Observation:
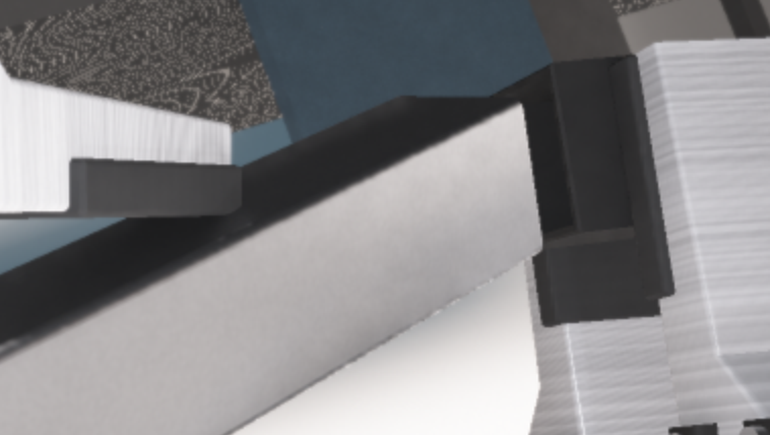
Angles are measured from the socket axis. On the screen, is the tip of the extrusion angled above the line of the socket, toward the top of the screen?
Yes

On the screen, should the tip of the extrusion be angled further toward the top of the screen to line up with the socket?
No

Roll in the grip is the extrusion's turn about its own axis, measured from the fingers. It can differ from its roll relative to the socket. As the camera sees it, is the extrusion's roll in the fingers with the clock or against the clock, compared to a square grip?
with the clock

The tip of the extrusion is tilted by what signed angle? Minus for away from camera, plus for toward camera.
-25°

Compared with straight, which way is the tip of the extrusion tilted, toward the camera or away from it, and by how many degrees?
Away from the camera, 25°

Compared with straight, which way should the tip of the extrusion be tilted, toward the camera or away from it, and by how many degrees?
Toward the camera, 25°

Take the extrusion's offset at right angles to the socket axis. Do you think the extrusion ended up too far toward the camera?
Yes

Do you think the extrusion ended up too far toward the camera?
Yes

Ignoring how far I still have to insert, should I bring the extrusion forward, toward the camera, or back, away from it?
I should bring it back.

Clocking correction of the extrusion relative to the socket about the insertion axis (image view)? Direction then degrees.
CCW 19 deg

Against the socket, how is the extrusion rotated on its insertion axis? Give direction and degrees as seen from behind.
Clockwise 19°

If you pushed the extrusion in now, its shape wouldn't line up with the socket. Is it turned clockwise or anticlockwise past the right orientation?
It's turned clockwise past it.
